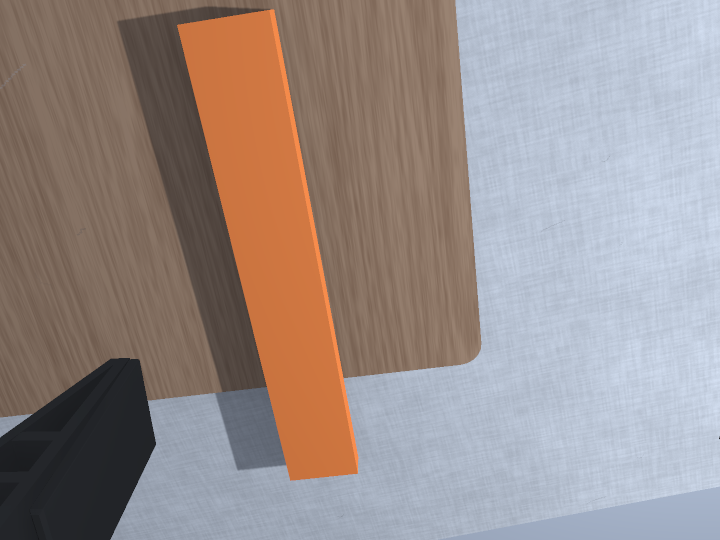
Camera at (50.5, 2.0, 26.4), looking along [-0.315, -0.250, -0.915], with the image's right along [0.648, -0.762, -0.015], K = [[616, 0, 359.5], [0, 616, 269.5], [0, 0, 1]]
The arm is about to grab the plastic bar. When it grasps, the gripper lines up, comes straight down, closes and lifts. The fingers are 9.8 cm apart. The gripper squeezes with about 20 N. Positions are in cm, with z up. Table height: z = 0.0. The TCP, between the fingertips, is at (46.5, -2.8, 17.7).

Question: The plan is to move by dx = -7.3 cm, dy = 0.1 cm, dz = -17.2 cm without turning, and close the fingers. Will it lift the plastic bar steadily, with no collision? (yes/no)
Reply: yes

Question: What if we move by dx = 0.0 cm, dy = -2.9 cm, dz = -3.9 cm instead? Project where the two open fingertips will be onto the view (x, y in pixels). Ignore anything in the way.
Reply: (304, 372) and (717, 366)
